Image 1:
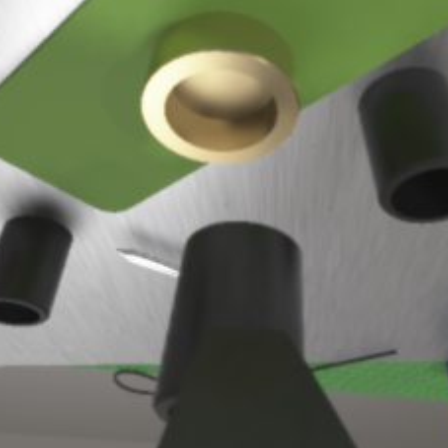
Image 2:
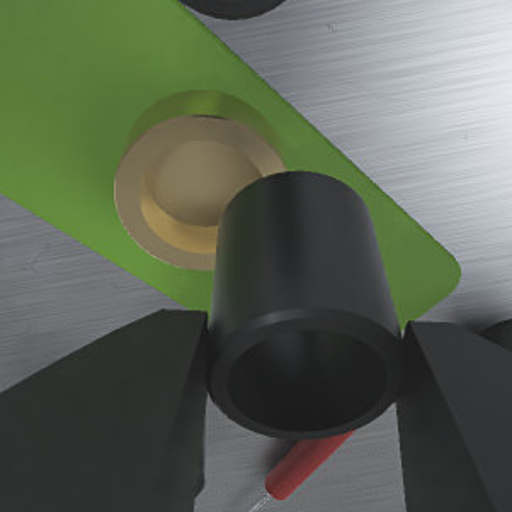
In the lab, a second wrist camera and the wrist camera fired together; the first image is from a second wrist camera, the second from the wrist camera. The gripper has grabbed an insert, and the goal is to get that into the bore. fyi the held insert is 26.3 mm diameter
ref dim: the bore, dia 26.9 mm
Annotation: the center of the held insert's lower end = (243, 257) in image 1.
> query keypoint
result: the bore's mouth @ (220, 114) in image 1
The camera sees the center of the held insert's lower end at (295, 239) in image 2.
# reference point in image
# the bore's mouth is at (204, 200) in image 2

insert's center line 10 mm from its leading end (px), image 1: (239, 300)
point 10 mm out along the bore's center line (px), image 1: (218, 146)
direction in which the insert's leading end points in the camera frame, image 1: [0.07, -0.67, 0.74]
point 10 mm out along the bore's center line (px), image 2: (203, 225)
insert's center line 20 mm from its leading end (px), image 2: (302, 323)
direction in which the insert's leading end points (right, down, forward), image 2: [-0.03, -0.67, 0.74]
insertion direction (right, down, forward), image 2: [-0.10, -0.61, 0.79]
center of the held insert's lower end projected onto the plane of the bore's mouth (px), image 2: (280, 167)
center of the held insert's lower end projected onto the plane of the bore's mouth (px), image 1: (244, 160)
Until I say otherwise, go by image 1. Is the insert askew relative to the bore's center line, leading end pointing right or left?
right
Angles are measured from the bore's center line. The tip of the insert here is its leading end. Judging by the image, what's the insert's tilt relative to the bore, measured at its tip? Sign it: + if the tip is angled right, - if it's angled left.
4.0°
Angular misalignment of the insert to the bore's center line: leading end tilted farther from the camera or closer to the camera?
farther
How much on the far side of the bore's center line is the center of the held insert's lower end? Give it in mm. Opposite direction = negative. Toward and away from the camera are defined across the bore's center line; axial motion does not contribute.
16.5
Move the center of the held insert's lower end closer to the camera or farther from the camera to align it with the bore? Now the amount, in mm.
16.5 mm closer
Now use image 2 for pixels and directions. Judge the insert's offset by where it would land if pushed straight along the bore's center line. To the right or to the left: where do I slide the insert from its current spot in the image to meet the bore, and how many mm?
To the left, 16.4 mm
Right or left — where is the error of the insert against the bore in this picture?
Right
